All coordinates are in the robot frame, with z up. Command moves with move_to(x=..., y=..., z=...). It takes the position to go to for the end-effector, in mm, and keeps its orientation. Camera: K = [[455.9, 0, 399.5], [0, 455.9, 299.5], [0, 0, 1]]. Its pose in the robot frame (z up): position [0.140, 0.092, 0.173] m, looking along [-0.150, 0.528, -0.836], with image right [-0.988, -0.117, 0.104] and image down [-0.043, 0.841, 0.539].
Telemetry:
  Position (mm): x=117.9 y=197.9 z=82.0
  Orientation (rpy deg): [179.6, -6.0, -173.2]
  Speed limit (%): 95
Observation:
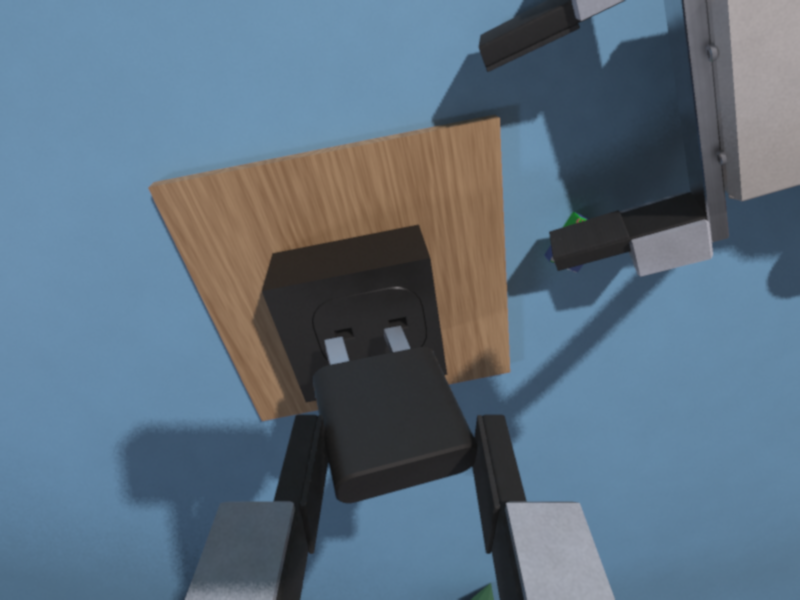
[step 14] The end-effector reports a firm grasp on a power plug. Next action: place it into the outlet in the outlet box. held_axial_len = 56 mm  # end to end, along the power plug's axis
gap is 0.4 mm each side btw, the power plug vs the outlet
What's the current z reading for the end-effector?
82.0

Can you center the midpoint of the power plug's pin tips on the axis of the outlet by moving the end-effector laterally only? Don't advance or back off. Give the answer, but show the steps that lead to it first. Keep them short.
Now at x=117.9 y=197.9 z=82.0
Move by x=-4.0 y=6.0 z=0.0
x: 117.9 - 4.0 = 113.9
y: 197.9 + 6.0 = 203.9
z: 82.0 + 0.0 = 82.0
Answer: move_to(x=113.9, y=203.9, z=82.0)

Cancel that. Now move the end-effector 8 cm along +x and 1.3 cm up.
move_to(x=197.9, y=197.9, z=95.0)
